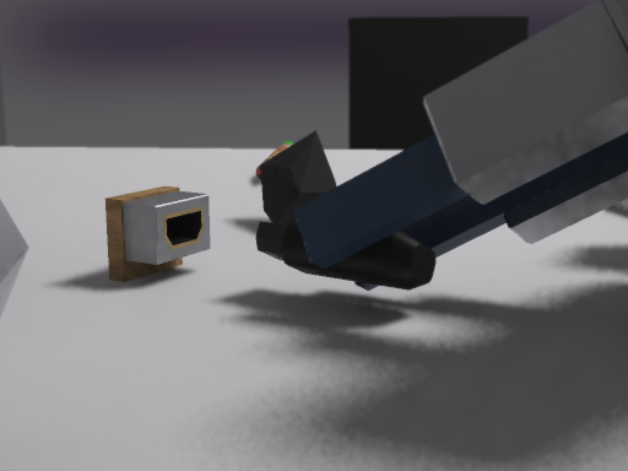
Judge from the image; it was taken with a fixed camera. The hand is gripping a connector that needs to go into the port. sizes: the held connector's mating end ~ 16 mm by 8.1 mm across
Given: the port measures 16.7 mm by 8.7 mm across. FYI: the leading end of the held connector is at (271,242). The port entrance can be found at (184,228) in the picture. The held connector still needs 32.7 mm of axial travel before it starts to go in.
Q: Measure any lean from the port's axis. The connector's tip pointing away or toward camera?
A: away

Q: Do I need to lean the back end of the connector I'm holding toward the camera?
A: No.

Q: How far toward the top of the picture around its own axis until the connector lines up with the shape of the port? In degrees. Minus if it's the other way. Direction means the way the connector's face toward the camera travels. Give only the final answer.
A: -26

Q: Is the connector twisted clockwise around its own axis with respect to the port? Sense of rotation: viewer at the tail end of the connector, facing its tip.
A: yes
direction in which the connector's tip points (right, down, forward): [-0.82, -0.12, 0.56]
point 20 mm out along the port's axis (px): (236,235)
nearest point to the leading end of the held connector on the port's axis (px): (271,239)
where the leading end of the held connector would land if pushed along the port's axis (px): (184,231)
